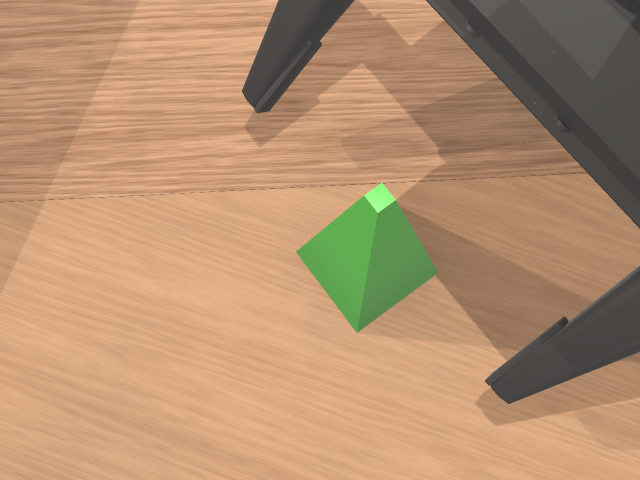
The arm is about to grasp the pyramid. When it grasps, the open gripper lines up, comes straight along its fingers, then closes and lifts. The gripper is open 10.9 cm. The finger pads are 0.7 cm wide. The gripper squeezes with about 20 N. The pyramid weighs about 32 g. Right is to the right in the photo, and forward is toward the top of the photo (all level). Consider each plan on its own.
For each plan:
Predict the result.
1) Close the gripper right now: It's held firmly, and lifts cleanly.
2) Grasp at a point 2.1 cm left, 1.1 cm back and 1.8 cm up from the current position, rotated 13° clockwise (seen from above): It's held firmly, and lifts cleanly.
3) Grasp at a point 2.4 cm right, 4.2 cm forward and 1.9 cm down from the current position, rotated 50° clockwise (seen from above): A finger hits the pyramid on the way in.
